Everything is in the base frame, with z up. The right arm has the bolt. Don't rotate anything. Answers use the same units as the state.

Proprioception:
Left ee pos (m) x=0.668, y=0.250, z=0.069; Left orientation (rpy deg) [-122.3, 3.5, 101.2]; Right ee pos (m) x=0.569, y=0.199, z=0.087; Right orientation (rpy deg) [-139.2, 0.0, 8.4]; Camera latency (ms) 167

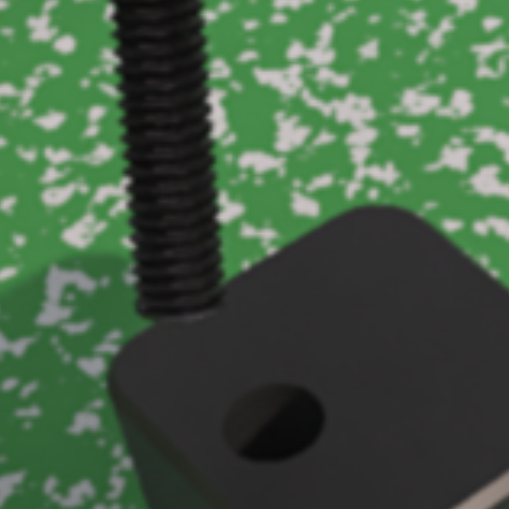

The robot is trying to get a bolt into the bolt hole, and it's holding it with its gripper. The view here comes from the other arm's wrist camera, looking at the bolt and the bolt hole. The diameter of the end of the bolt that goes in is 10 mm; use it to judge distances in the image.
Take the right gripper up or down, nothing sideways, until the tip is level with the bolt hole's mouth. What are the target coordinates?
x=0.569, y=0.199, z=0.074
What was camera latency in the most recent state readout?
167 ms
